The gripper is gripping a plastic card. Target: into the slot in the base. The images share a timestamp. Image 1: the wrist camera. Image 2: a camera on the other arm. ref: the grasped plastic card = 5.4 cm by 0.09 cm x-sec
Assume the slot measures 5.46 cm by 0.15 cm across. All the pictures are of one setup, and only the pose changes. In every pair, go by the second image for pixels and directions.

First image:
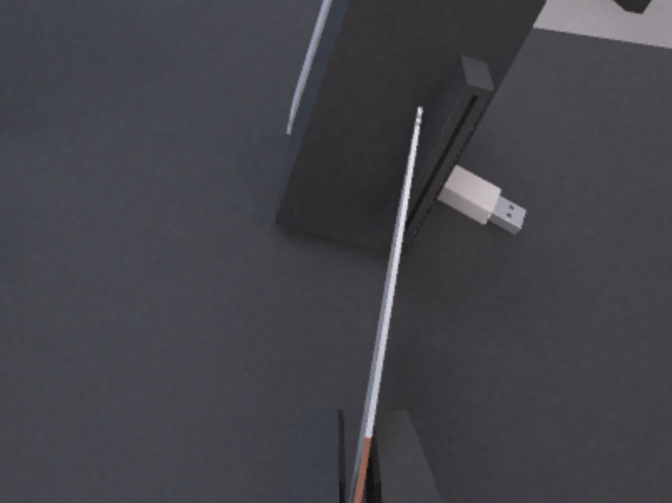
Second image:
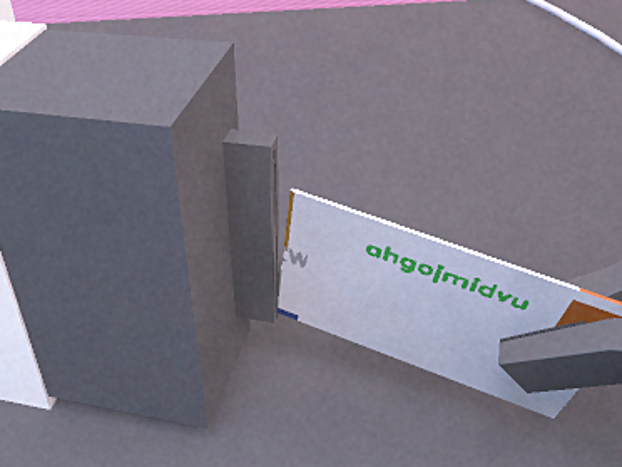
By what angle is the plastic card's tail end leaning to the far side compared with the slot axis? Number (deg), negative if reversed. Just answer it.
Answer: 1
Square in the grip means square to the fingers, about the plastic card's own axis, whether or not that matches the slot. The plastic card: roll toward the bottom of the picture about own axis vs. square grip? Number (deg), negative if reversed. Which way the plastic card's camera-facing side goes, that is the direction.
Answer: -2
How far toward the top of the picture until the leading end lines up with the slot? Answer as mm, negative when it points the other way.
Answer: 5.5

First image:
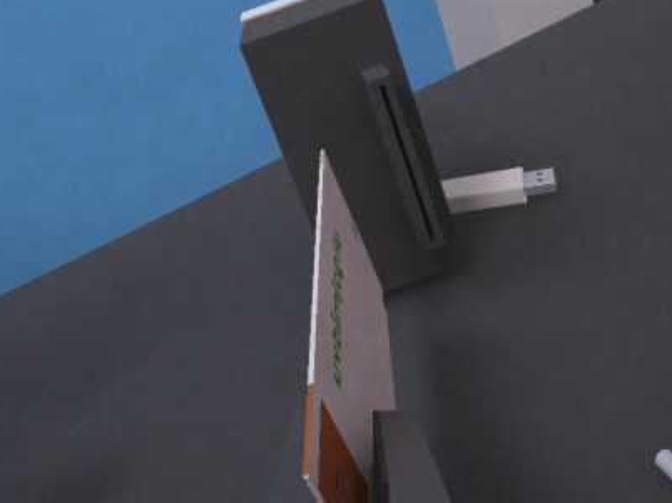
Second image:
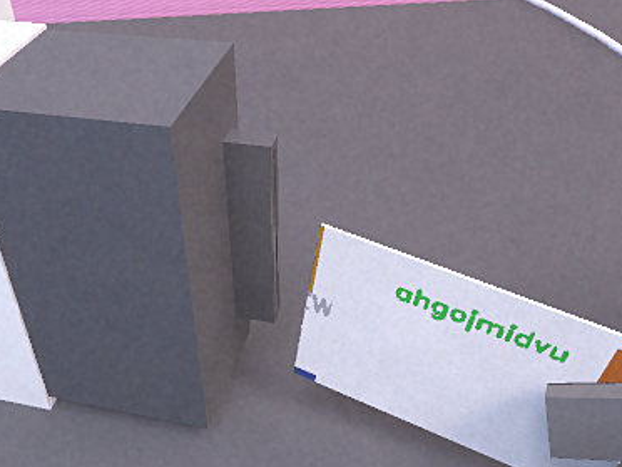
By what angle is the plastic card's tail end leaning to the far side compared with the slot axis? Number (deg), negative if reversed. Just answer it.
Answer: -3
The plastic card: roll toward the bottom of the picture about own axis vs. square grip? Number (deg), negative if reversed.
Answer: 20
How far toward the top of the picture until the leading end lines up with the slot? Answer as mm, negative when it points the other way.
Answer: 17.4

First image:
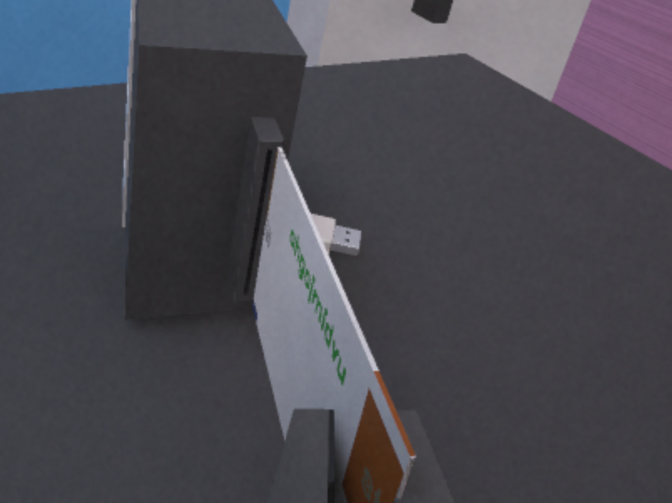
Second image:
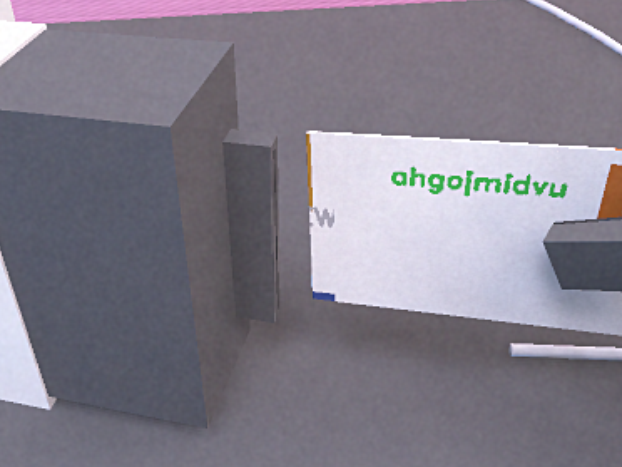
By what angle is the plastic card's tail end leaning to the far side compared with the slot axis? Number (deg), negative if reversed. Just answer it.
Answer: -2
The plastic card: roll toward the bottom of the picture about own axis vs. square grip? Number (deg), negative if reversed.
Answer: -10
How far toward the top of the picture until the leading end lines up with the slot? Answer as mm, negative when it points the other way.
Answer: -5.1

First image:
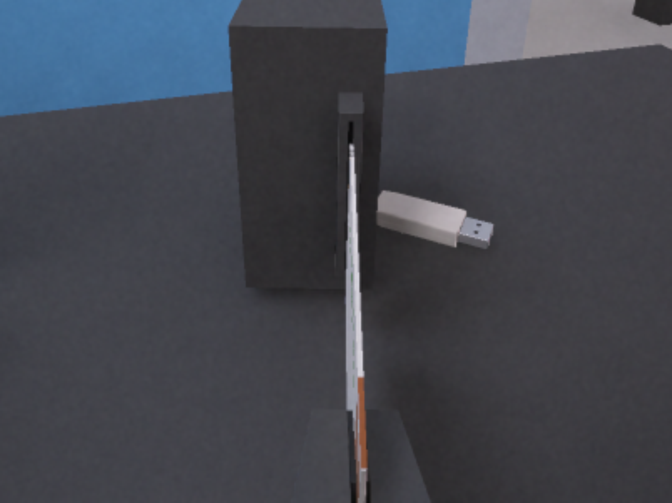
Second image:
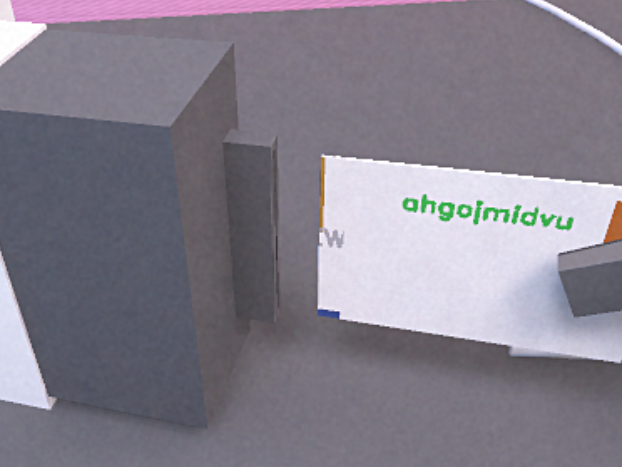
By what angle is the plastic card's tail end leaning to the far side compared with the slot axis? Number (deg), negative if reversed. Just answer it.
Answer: 0
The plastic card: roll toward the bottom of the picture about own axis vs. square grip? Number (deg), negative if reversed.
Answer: 0
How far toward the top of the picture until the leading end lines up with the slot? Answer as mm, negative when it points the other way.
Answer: 0.0

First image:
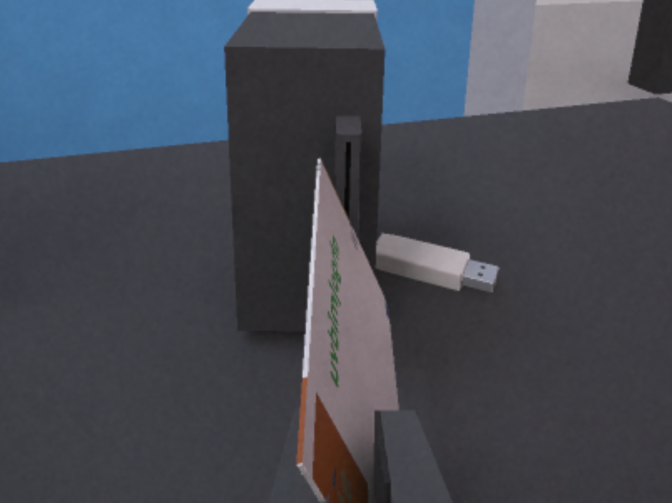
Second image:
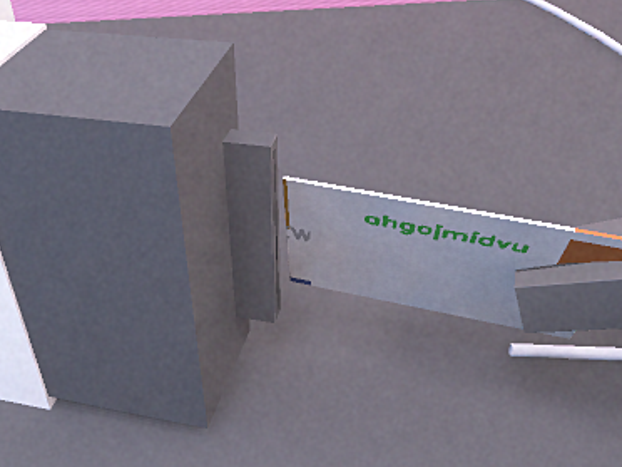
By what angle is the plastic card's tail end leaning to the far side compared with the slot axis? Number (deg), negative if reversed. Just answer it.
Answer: 2
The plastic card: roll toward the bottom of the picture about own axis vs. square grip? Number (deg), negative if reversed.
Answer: 22
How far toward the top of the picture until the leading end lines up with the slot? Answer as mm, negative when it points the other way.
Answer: -0.9
